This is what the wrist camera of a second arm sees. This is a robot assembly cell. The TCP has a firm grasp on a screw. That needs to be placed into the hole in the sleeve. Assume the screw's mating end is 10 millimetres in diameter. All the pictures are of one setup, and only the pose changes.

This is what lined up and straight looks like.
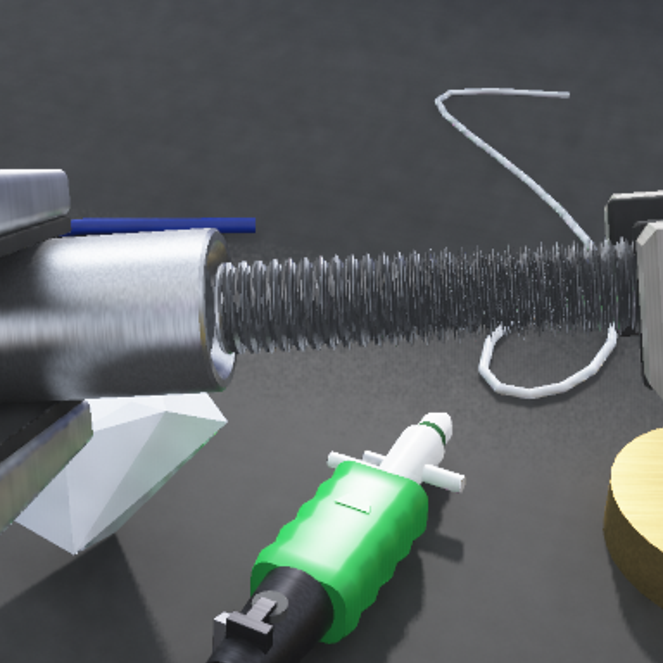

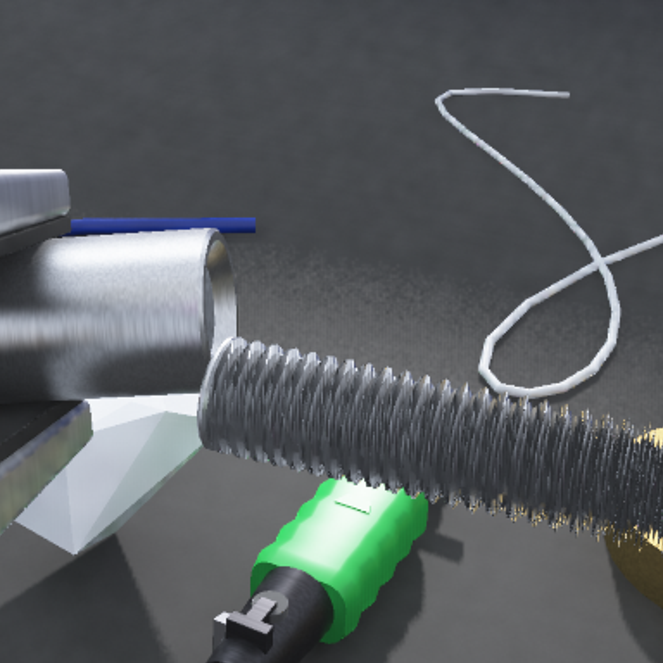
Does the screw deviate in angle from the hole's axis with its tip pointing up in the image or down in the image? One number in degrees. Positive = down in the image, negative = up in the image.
-14
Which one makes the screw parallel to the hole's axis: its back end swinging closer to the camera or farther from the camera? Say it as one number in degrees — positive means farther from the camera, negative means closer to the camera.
8
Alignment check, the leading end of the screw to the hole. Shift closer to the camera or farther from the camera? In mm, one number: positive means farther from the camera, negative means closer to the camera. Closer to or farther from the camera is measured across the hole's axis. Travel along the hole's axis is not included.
24.8
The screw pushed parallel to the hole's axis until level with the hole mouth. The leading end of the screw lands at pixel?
(159, 395)
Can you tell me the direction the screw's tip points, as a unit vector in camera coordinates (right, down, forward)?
[-0.95, -0.16, 0.27]

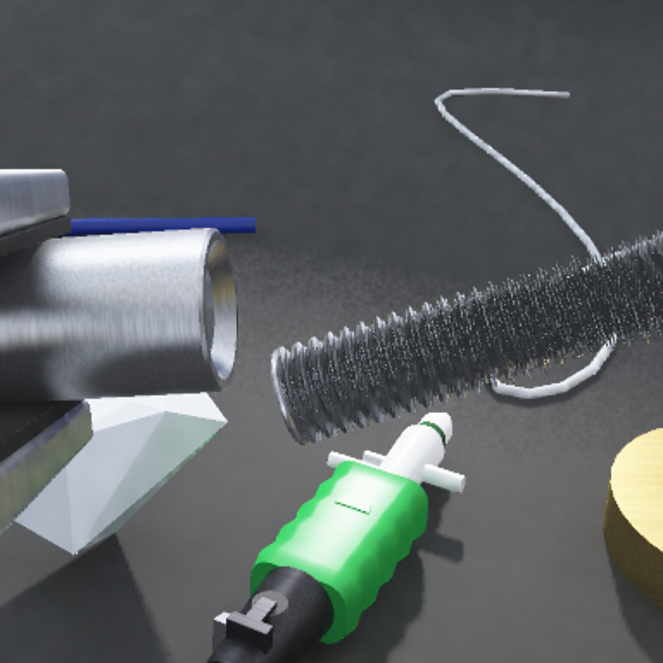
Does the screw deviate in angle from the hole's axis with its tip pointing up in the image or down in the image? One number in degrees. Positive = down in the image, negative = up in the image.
14
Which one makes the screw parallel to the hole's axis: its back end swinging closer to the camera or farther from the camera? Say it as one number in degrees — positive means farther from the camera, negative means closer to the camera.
3
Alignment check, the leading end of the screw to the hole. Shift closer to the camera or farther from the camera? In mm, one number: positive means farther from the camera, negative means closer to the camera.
8.4
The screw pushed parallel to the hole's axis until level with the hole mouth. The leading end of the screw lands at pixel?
(206, 402)
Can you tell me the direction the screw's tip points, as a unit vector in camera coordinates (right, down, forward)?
[-0.94, 0.31, 0.12]

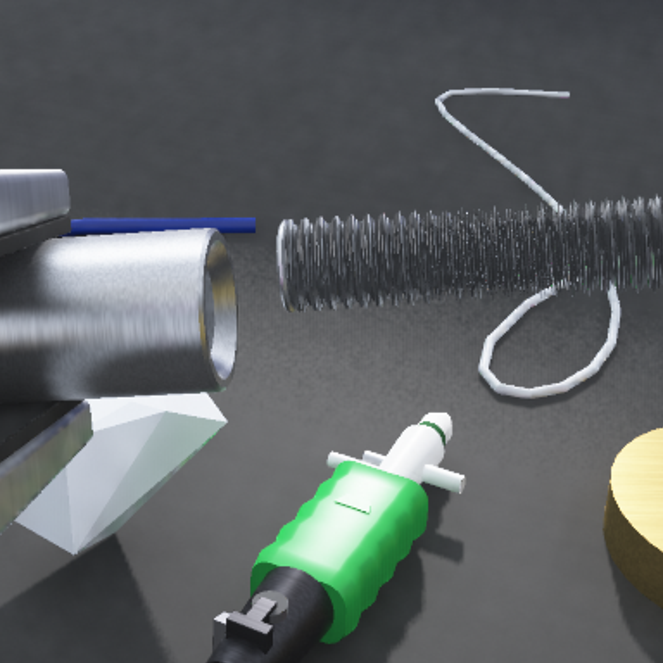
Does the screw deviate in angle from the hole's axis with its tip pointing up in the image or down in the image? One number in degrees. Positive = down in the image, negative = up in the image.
0
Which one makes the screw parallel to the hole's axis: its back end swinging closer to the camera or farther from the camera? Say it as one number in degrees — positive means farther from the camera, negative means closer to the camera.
0
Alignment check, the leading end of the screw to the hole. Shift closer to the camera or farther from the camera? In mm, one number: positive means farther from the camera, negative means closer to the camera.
0.5
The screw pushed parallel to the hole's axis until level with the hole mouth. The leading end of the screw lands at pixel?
(218, 270)
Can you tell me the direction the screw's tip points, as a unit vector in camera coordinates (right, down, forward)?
[-0.99, 0.07, 0.11]

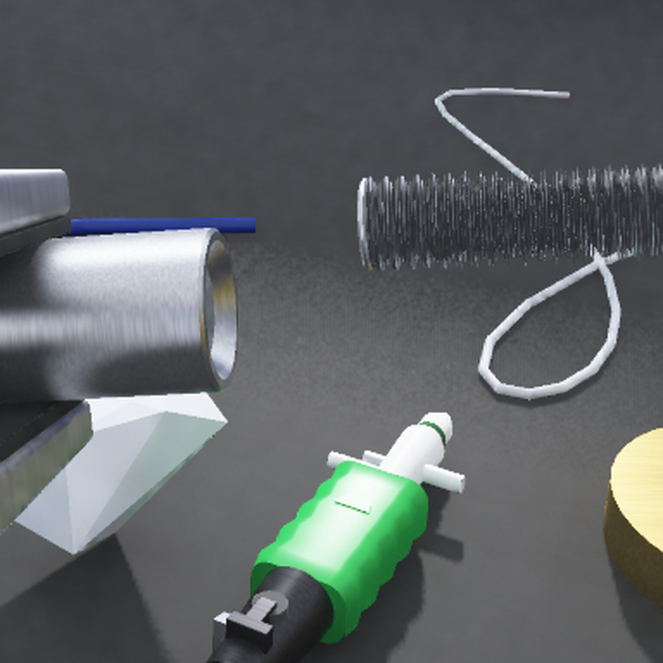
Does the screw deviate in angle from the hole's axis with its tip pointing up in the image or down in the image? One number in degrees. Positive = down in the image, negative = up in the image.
-1
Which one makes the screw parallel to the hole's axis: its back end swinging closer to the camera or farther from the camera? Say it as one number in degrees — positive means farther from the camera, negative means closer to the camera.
1
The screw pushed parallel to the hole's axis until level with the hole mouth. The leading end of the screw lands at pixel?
(216, 234)
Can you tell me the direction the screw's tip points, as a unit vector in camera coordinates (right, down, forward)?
[-0.99, 0.05, 0.13]
